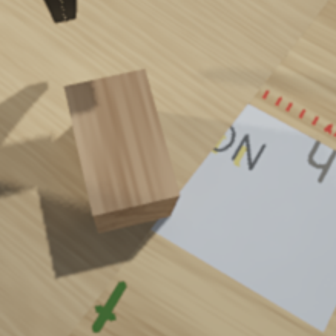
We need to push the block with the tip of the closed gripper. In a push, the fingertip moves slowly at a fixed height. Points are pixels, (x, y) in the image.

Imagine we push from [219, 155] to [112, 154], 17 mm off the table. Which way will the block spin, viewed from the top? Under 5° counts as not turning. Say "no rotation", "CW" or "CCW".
no rotation

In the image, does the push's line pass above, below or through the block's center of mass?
Through it

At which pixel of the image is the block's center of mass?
[120, 155]

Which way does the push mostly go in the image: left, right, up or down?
left
